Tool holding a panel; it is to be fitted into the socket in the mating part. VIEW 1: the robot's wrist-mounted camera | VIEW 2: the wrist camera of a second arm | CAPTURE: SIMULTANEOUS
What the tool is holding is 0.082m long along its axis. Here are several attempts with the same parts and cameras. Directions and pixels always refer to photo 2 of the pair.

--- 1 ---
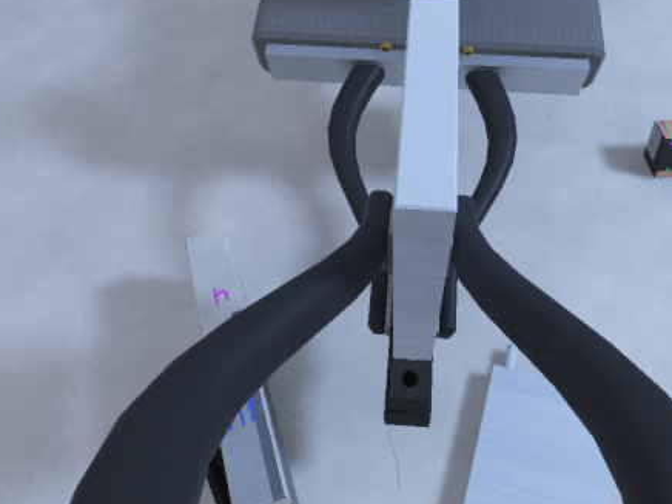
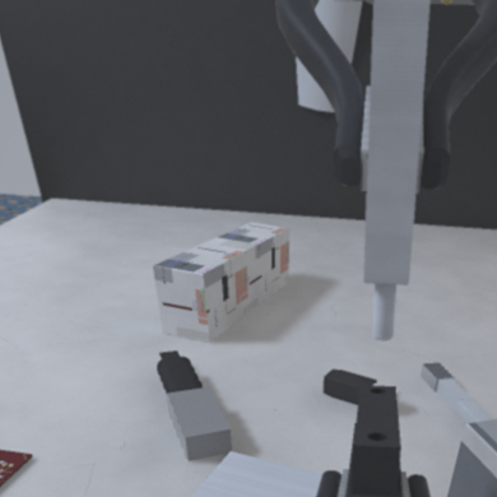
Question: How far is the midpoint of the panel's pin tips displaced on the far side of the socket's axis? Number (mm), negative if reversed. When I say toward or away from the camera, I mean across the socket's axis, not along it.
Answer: 0.0
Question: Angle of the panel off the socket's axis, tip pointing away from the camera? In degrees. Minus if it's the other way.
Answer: 0.0
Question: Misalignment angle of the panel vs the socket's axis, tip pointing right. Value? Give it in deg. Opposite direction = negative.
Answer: 0.0
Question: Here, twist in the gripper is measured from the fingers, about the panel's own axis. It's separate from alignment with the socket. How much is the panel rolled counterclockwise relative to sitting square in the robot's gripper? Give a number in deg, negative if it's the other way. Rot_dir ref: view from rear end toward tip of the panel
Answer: 0.0
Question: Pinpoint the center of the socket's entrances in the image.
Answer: (377, 411)

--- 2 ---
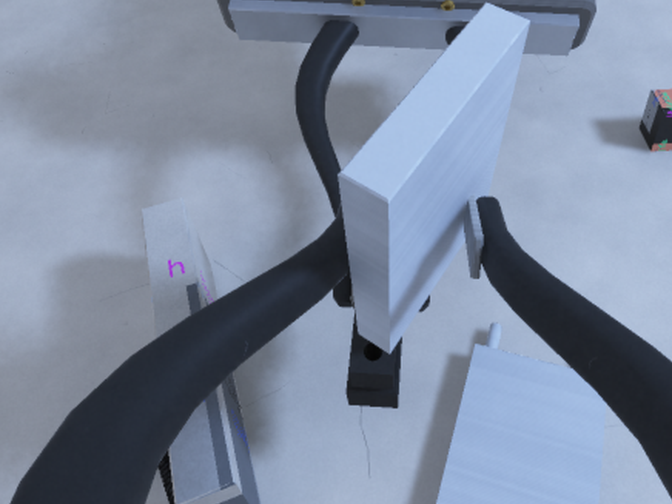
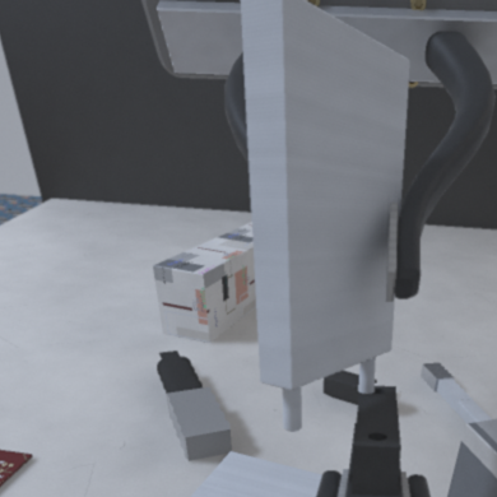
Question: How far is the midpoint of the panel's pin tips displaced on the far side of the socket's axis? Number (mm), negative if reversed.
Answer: 0.0
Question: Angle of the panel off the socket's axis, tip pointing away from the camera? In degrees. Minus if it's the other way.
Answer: 0.0
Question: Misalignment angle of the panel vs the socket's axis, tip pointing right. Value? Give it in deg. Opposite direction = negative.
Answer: 0.0
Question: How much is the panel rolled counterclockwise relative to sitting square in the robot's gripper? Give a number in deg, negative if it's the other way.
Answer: -29.5
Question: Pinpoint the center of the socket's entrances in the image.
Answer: (377, 411)

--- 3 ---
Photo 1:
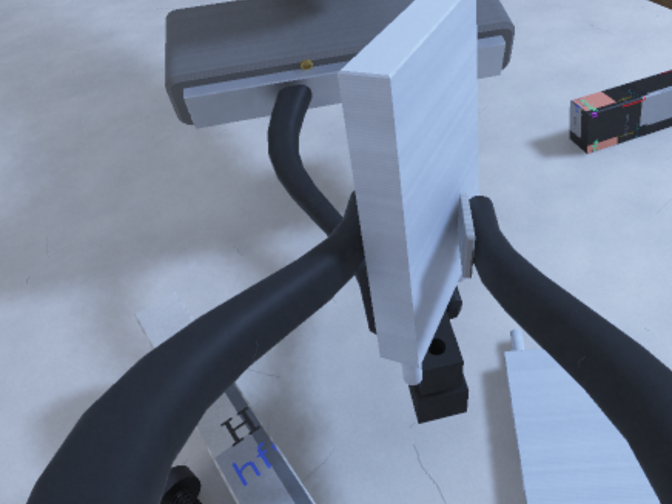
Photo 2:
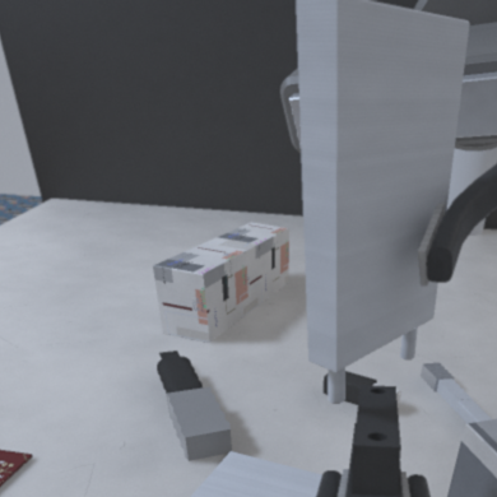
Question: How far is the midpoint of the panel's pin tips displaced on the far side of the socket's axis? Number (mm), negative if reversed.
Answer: 14.2
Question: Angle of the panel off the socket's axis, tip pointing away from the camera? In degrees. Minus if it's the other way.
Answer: 11.1
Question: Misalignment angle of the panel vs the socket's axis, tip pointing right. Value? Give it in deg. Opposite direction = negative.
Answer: -0.2
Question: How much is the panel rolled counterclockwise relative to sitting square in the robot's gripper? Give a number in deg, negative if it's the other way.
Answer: -19.1
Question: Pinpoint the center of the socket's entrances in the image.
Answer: (377, 411)
